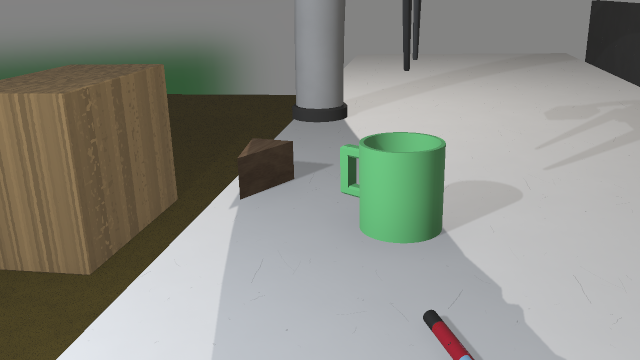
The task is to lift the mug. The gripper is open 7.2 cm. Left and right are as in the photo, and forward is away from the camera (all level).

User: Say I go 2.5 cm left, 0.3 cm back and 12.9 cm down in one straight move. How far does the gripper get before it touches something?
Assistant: About 10.2 cm
